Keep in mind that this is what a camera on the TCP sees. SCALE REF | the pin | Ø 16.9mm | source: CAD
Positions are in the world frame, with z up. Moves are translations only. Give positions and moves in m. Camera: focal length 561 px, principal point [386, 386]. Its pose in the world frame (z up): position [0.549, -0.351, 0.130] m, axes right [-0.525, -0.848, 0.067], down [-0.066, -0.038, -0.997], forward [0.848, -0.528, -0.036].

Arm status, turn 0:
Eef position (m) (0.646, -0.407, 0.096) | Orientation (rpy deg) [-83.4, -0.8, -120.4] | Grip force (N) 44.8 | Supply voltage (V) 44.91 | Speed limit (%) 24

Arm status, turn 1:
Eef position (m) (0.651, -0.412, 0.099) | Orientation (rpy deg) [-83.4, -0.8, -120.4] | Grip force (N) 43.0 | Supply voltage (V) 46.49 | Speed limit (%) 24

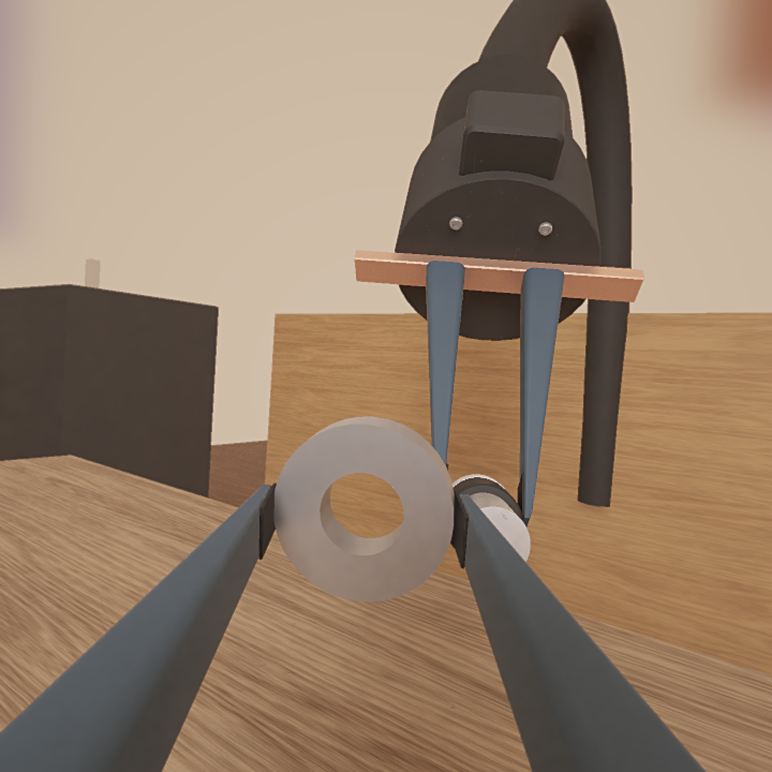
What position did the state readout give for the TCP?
(0.651, -0.412, 0.099)
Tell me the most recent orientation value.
[-83.4, -0.8, -120.4]
